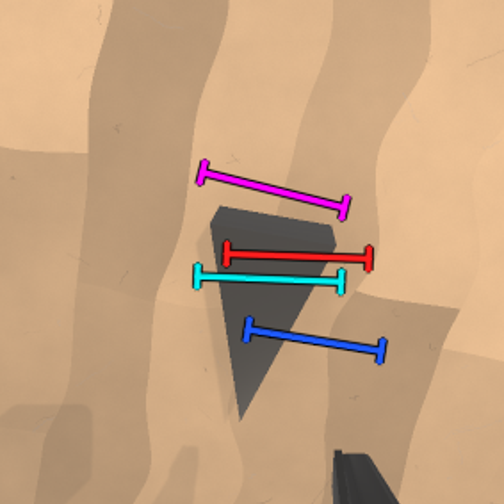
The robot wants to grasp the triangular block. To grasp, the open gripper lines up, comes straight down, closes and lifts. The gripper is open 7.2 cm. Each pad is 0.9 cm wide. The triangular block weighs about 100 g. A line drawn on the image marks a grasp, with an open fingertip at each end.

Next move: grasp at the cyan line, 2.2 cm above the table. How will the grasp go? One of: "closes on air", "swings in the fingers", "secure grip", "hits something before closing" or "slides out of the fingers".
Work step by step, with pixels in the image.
Open fingertips: (197, 276) and (341, 281)
Way in: clear.
The fingers overlap it by 1.7 cm from their tips.
Width at the pads: 4.5 cm
Once gripped, the pads press on it about 15° from head-on.
Weight: about 100 g
Center of mass: (263, 286), 0.6 cm horizontally from the middle of where it's gripped
The pads can hold that.
Answer: secure grip
